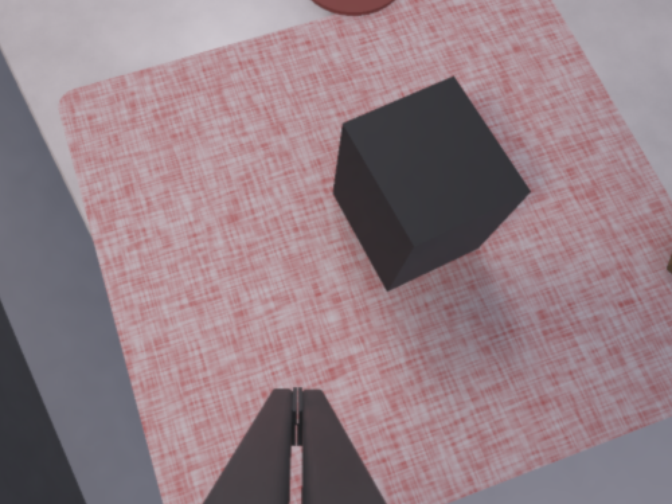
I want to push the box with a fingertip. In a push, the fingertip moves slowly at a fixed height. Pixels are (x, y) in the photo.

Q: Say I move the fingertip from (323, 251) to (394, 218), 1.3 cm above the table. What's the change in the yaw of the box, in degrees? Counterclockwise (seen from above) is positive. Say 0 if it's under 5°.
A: 0
